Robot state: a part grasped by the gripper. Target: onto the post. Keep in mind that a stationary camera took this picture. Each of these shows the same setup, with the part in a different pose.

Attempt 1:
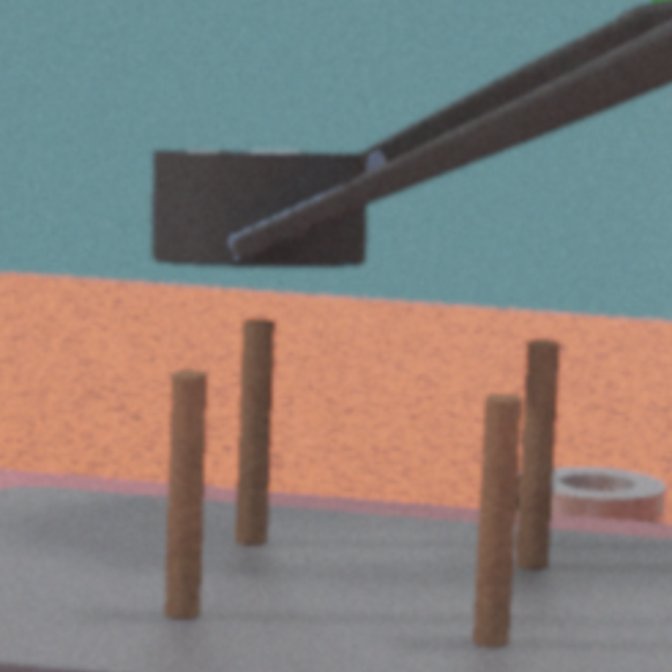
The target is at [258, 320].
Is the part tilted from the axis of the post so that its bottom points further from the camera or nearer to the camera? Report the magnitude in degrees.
Nearer, 6°

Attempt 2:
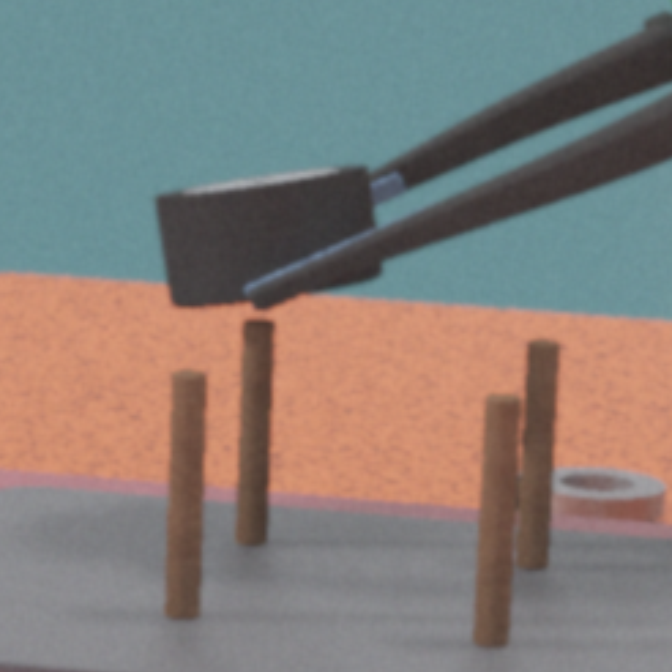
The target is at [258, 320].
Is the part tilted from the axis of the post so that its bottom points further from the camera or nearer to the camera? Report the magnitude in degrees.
Nearer, 5°

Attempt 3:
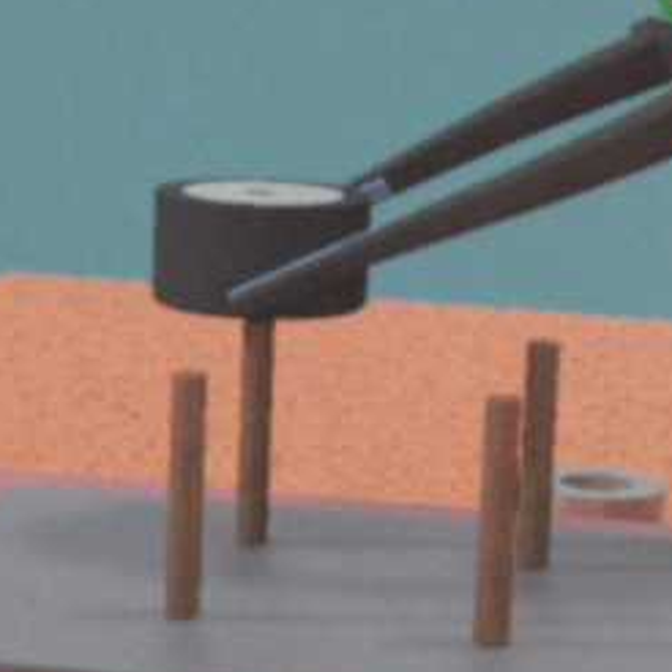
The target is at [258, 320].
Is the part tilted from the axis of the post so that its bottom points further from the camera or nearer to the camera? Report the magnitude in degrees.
0°

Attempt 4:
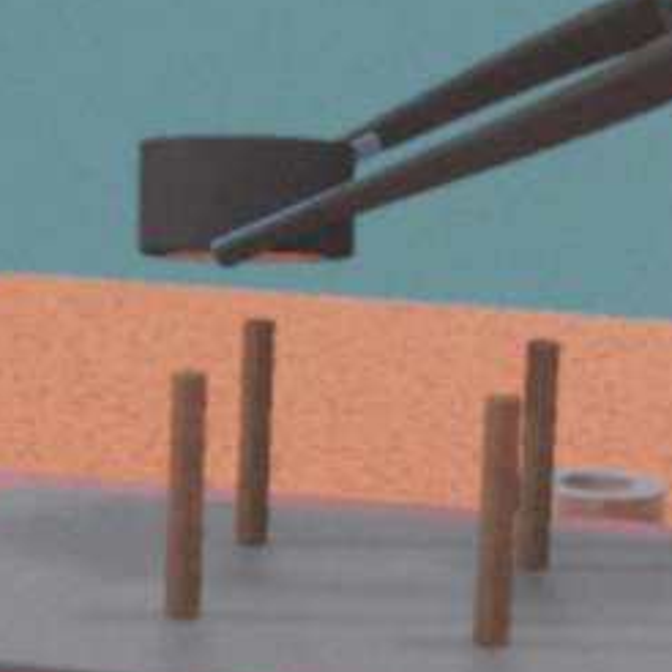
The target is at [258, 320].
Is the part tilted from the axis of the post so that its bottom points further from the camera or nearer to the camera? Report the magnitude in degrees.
Nearer, 12°

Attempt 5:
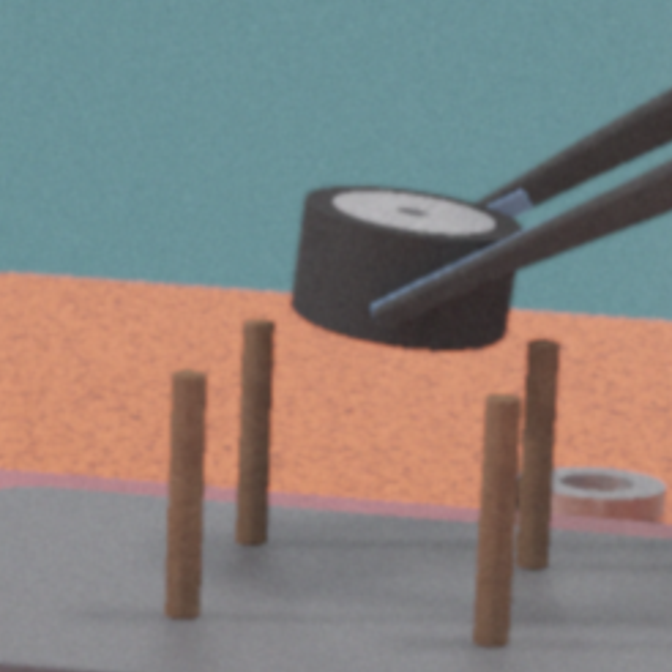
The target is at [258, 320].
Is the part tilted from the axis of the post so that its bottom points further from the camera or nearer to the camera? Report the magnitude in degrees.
Further, 4°
